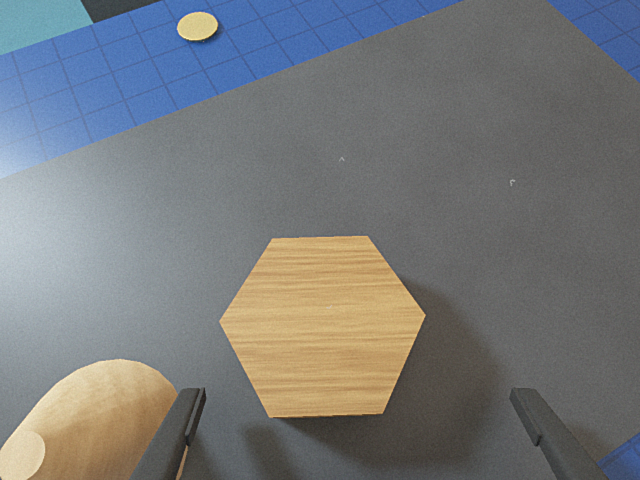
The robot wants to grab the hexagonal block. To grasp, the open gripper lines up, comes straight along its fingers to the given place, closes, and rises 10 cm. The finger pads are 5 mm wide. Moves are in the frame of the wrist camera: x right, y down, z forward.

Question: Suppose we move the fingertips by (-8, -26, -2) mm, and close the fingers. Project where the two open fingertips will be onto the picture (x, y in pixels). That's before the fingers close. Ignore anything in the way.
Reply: (181, 317) and (489, 317)

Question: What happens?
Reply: It slips out as the fingers close.
